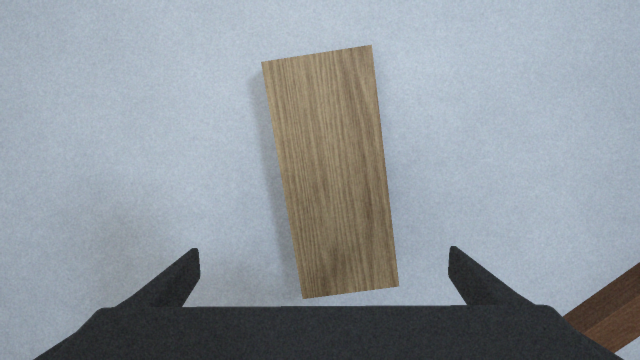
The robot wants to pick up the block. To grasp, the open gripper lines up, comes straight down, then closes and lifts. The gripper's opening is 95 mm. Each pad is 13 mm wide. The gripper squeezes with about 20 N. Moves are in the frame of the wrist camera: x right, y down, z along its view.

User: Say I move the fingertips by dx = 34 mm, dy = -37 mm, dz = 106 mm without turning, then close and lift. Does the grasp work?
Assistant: No

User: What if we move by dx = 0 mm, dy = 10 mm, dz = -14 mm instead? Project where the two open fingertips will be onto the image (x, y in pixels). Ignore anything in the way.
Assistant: [187, 299] and [461, 297]

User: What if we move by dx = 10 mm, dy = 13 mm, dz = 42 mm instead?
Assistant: [245, 271] and [442, 269]
